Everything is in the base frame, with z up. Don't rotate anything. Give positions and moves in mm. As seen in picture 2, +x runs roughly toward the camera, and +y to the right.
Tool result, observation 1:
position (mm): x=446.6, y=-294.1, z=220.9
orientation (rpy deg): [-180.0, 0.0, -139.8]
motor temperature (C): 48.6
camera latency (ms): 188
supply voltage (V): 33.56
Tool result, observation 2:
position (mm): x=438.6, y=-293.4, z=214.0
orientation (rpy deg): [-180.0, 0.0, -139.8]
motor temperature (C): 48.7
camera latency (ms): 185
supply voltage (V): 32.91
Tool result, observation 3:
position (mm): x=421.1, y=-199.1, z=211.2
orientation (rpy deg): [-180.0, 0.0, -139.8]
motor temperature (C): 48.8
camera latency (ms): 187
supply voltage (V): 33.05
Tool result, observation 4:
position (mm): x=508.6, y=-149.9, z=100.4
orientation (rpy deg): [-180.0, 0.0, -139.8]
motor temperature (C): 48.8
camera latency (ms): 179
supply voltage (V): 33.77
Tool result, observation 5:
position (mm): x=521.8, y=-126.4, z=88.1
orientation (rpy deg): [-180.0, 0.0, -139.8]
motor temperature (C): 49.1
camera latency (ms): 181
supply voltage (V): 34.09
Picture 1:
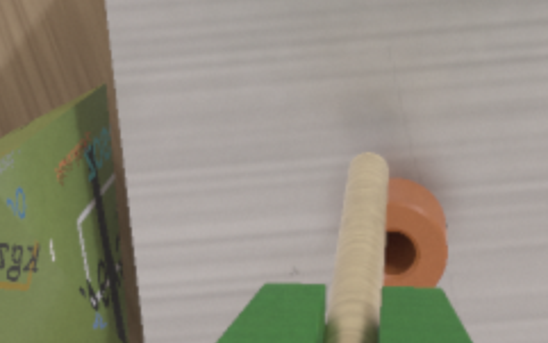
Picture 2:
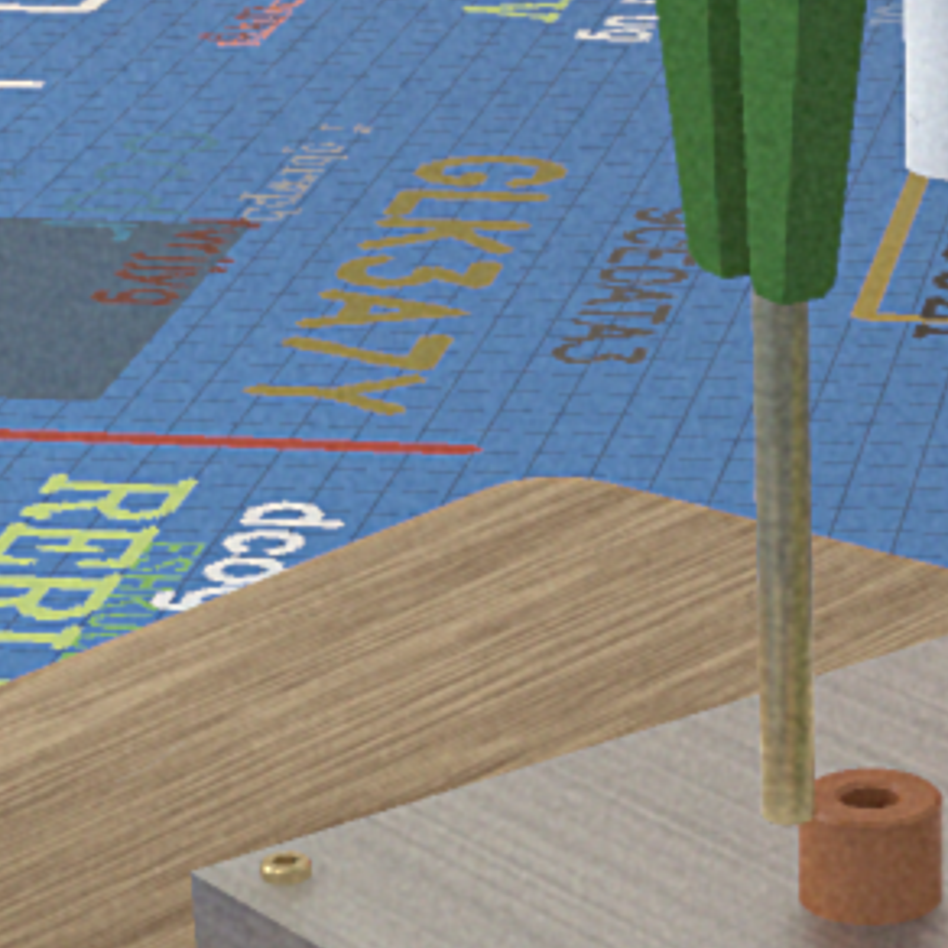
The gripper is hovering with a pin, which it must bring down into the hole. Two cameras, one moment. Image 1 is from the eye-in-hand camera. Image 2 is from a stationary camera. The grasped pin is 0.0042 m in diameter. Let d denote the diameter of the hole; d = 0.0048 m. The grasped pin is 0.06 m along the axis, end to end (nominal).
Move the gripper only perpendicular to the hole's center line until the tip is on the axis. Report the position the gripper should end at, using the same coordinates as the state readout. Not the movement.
x=513.7, y=-121.1, z=88.1
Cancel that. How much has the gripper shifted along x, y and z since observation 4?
x=13.2, y=23.5, z=-12.3
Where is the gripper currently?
x=521.8, y=-126.4, z=88.1
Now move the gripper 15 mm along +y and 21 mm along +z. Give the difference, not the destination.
x=0.0, y=15.0, z=21.0
